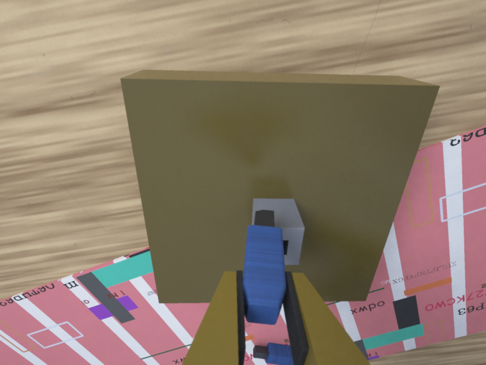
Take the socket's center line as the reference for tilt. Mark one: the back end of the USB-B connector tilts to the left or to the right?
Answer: left
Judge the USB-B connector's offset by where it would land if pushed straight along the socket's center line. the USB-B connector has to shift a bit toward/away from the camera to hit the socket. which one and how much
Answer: away, 21.1 mm
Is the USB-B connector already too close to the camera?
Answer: Yes
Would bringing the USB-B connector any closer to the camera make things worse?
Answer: Yes
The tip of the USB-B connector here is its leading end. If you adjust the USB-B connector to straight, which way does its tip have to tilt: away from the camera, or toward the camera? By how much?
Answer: Away from the camera, 3.4 degrees
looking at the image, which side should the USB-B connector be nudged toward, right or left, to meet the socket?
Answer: right
